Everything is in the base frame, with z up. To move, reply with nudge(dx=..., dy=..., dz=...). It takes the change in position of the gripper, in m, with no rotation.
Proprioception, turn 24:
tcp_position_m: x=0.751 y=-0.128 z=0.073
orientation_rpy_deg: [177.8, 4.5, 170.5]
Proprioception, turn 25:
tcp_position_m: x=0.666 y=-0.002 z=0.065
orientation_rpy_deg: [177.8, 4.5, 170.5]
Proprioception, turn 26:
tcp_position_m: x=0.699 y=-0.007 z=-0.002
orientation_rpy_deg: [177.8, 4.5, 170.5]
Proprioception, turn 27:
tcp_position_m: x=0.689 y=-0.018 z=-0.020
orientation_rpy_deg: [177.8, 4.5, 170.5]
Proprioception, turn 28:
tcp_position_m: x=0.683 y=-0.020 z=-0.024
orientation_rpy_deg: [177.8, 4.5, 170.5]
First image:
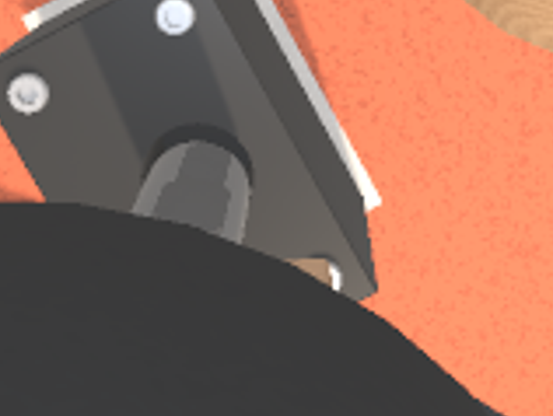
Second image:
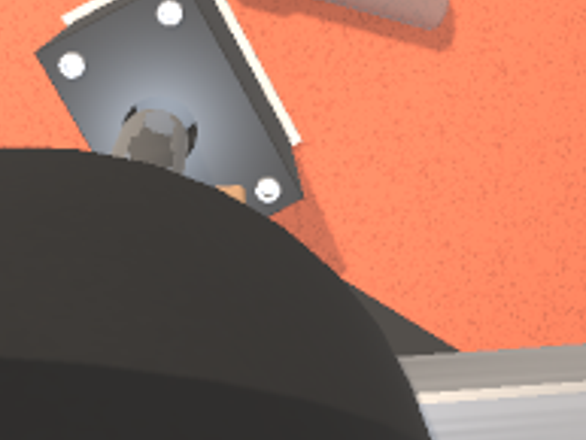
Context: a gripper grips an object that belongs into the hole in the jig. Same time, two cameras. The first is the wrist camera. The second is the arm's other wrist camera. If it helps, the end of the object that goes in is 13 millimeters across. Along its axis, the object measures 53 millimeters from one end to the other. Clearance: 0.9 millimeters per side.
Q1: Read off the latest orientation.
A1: [177.8, 4.5, 170.5]

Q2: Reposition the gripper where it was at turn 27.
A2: nudge(dx=0.006, dy=0.002, dz=0.004)
